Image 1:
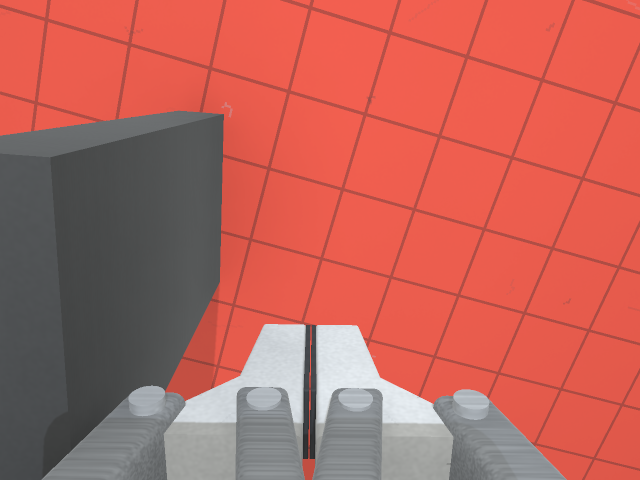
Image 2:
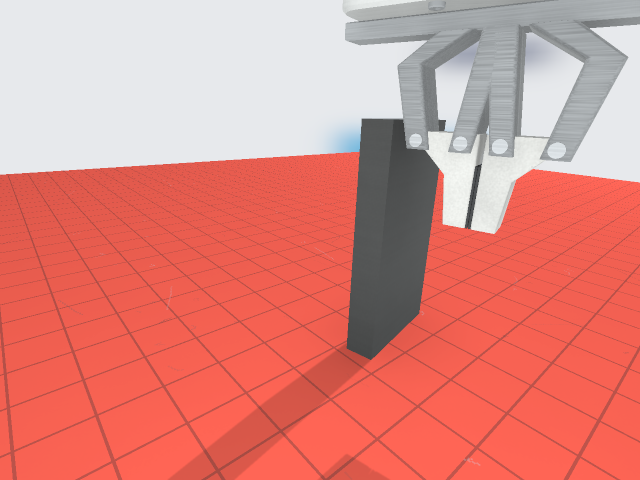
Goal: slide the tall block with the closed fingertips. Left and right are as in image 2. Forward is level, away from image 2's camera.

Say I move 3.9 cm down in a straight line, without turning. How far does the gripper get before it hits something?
About 0.4 cm
